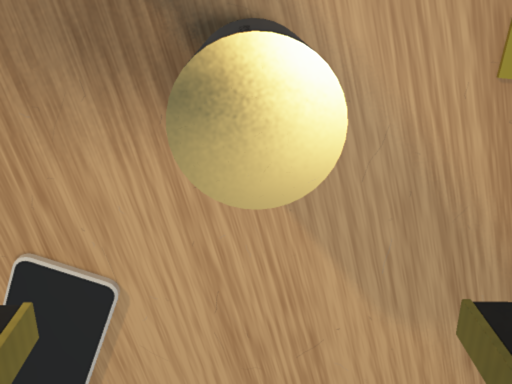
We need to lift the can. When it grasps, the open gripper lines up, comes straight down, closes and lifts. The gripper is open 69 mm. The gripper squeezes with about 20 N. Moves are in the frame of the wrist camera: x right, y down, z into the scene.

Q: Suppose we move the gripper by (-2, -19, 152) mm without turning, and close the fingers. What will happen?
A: A finger catches its edge, and pushes it aside.

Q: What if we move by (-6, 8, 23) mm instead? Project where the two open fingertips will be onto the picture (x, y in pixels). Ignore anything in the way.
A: (53, 328) and (385, 325)
